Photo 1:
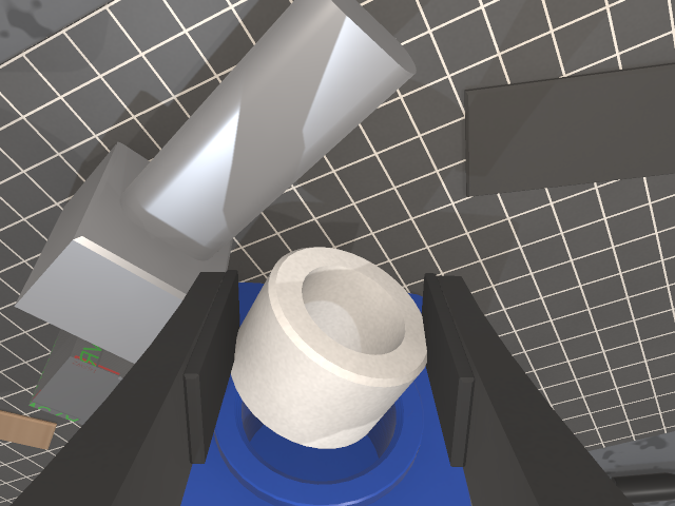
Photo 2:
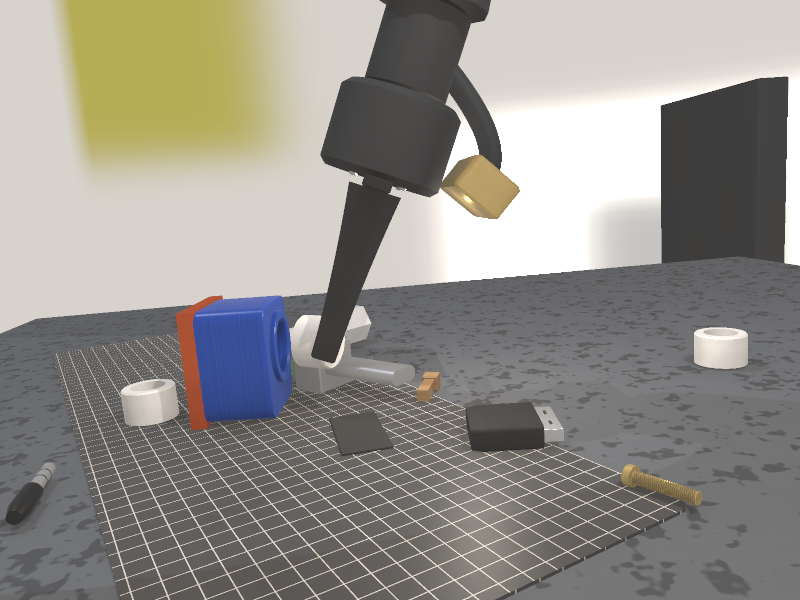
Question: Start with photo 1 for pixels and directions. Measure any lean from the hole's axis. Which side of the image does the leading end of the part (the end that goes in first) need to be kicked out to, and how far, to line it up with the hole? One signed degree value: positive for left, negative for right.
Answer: -21°

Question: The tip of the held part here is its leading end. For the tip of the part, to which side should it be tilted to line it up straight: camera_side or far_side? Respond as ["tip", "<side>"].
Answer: ["tip", "far_side"]

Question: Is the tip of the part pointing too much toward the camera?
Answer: Yes

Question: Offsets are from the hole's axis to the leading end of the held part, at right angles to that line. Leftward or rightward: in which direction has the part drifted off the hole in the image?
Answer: Leftward

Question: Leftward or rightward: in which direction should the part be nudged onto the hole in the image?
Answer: Rightward

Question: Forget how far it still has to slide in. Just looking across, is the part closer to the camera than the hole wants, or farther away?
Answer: closer

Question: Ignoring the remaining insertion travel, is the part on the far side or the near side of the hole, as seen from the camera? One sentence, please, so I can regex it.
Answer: It is on the near side.
